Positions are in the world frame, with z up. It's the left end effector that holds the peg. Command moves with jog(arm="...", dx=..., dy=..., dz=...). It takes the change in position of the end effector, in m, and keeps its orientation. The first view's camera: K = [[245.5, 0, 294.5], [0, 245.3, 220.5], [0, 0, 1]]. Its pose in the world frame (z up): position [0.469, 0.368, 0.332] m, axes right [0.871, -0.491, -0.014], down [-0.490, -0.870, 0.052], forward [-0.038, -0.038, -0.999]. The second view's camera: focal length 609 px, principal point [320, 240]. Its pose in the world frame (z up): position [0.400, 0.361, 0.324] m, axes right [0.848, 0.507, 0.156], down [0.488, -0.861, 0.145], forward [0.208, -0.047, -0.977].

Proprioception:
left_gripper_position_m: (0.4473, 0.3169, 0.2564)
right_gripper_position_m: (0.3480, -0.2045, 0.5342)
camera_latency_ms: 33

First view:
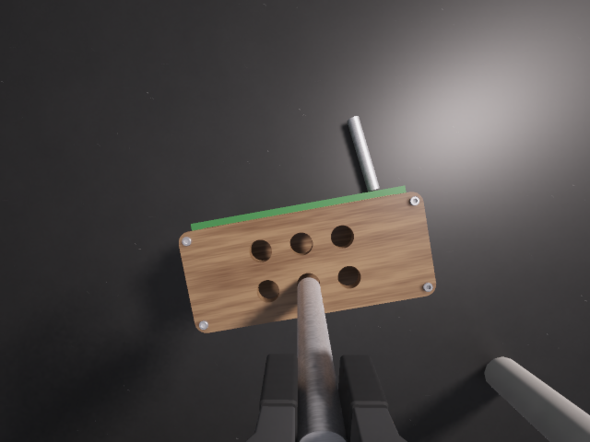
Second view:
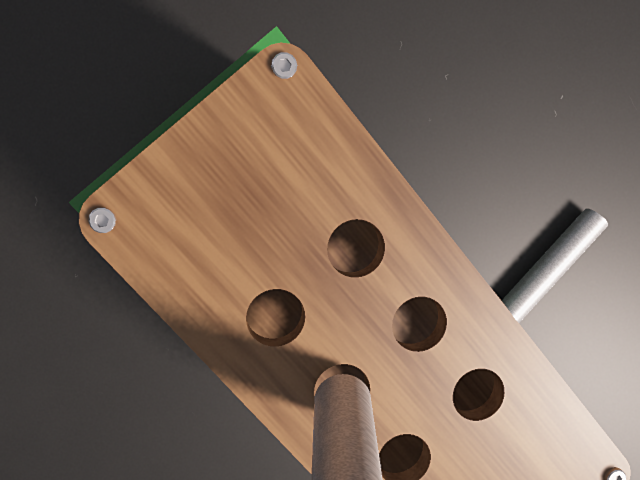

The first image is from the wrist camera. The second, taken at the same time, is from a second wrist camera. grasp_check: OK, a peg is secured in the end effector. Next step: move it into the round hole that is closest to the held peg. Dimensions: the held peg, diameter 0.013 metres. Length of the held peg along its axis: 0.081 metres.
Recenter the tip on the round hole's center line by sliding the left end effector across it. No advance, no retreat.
jog(arm="left", dx=0.0004, dy=0.0007, dz=0.0000)
